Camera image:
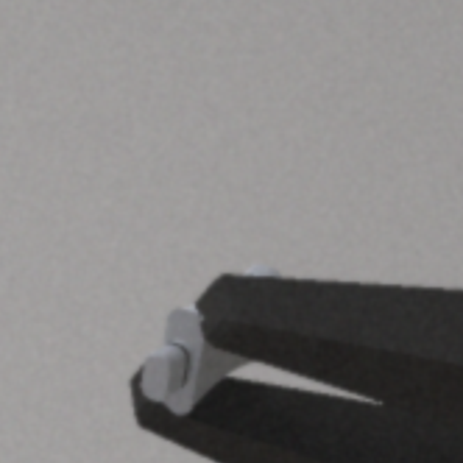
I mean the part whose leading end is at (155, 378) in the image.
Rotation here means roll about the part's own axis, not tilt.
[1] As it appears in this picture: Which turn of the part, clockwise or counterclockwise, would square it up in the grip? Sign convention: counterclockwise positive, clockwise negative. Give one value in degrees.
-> -28

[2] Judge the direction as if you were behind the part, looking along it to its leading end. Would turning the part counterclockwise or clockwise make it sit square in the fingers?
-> Counterclockwise

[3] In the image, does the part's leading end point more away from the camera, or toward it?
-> Toward

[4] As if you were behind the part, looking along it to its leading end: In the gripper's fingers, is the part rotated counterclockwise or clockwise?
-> Clockwise

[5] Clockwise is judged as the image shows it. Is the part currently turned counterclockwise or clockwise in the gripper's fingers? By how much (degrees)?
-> Counterclockwise, 28 degrees
